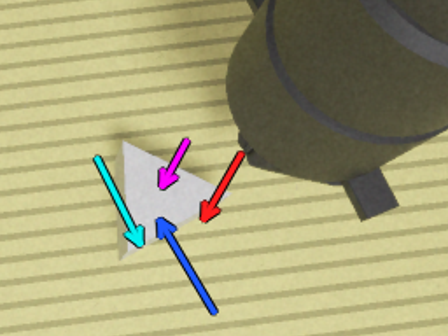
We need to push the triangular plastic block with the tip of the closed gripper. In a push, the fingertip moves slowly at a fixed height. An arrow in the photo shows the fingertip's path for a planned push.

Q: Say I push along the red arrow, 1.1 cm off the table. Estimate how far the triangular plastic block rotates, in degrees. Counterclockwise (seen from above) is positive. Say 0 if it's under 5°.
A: -28
